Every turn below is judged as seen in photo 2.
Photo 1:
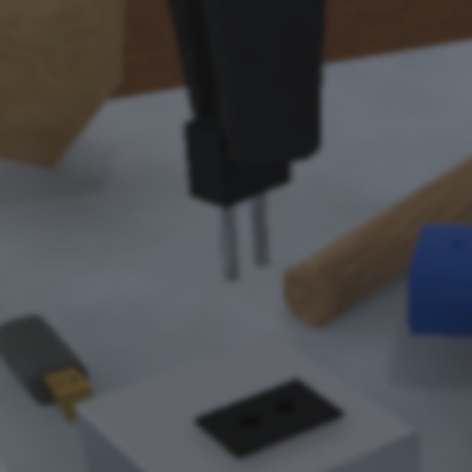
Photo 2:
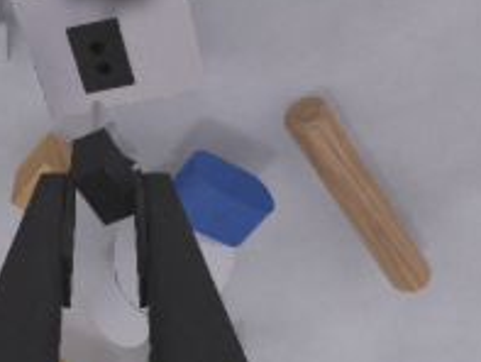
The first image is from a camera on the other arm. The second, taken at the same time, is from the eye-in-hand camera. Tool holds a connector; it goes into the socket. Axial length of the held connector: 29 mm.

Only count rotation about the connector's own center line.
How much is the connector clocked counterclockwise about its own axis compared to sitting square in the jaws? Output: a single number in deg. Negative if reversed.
+28

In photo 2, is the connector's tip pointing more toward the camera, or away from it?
away
